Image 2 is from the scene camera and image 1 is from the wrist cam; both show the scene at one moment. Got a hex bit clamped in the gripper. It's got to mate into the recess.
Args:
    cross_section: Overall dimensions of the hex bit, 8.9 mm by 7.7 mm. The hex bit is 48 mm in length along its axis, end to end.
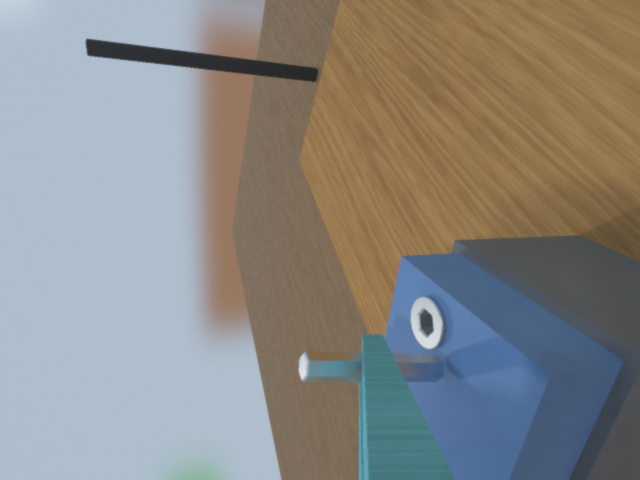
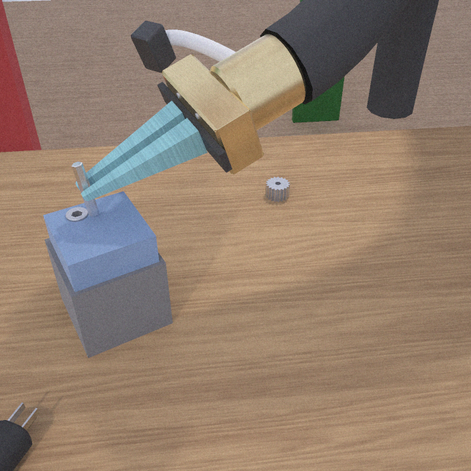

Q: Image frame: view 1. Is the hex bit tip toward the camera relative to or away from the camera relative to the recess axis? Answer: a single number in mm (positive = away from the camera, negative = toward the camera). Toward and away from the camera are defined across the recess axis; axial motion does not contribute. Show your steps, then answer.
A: View 1: leading end at (437, 368), recess at (425, 322)
View 2: leading end at (94, 214), recess at (76, 213)
Let g be the gap along the axis, d the offset away from view 1's camera, and s the offset downward in view 1
s ≈ 15.4 mm
In view 1 it looks -1.5 mm out along the axis: 0.82 g + 0.56 d - 0.03 s = -1.5
In view 2 it looks -3.9 mm out along the axis: 0.82 g - 0.44 d - 0.37 s = -3.9
Solving: g = 0.7 mm, d = -2.8 mm
So: -2.8

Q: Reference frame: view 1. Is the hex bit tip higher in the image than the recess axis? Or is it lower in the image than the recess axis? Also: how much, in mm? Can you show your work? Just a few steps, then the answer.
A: Leading end at (437, 368), recess at (425, 322)
Gap along the axis ≈ 0.7 mm
Pushed straight in, it lands at (439, 367)
Its miss has a component of 46.8 px down in the image
Scale that way ≈ 3.03 px/mm
Offset = 46.8 / 3.03 = 15.4 mm
So: Lower, 15.4 mm

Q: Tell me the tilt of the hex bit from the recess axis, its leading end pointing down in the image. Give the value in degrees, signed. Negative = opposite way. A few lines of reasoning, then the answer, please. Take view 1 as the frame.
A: Leading end at (437, 368)
30 mm back along its center line: (356, 367)
If it were straight, that would be at (357, 382)
The difference has a component of 14.9 px up in the image
At about 3.39 px/mm, that's 14.9 / 3.39 = 4.4 mm
Its back end leans asin(4.4 / 30) = 8° that way, so its leading end points down in the image
So: +8

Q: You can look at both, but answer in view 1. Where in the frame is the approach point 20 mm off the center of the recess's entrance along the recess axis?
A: (375, 328)

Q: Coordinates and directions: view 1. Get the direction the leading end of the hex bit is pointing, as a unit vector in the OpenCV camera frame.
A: [0.94, 0.11, 0.33]

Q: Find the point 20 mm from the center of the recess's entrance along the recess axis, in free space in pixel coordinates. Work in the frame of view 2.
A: (72, 193)

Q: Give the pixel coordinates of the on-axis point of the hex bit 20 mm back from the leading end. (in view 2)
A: (87, 193)

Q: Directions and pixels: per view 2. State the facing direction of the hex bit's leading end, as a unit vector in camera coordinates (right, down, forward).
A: [0.14, 0.80, 0.58]

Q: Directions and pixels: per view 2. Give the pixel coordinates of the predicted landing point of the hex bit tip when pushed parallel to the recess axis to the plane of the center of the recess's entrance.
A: (94, 215)
